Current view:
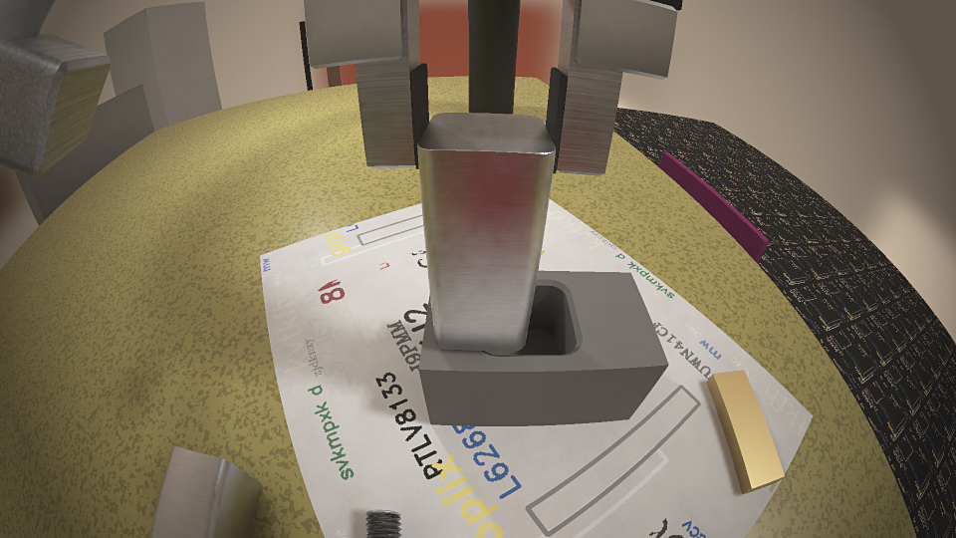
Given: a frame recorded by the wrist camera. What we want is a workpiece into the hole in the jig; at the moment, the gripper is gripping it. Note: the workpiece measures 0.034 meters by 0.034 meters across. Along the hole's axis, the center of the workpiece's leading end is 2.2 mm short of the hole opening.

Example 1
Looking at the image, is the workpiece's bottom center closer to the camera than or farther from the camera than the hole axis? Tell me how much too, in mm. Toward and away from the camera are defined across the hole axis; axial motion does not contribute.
5.8 mm closer
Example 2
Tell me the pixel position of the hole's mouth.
(526, 313)
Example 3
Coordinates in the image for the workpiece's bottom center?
(481, 316)
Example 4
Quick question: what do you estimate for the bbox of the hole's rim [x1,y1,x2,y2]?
[478, 281, 580, 351]
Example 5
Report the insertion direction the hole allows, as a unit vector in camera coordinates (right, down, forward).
[-0.02, 0.76, 0.65]
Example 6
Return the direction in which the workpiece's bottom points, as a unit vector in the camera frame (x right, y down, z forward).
[-0.02, 0.76, 0.65]
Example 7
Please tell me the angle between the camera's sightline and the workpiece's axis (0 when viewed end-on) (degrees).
42.1
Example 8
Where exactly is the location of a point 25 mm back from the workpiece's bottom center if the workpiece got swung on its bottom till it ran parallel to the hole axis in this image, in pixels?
(482, 268)
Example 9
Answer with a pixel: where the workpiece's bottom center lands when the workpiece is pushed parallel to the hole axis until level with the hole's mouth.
(480, 320)
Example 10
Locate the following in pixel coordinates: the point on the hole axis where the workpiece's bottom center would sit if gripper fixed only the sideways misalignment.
(527, 310)
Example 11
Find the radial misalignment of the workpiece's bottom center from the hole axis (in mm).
19.1
